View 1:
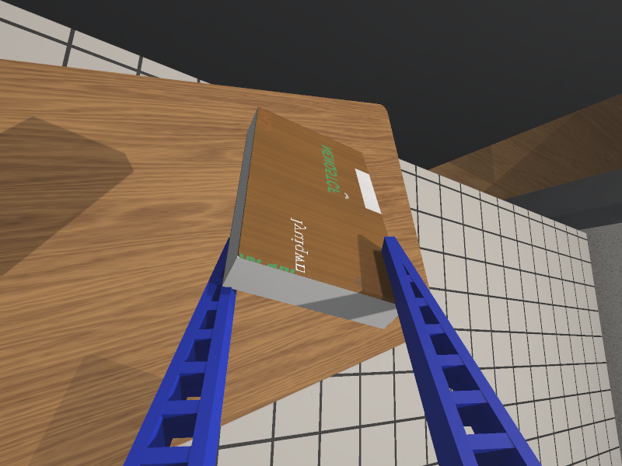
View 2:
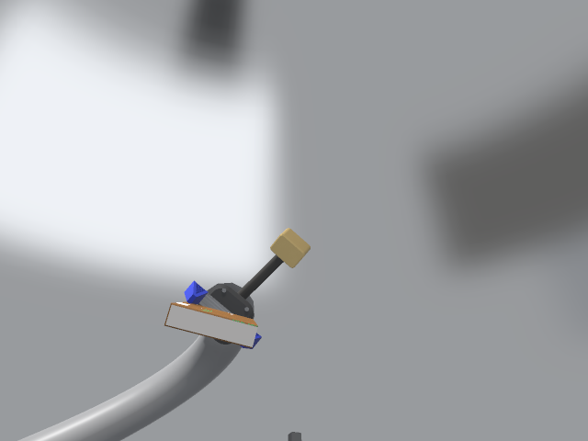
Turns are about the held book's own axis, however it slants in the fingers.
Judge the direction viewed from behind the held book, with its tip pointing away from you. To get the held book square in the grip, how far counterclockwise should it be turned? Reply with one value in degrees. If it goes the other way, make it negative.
24

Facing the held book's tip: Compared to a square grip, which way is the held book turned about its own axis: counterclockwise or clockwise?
counterclockwise

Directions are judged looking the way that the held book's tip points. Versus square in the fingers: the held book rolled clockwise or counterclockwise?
clockwise

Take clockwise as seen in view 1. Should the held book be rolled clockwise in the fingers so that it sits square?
no
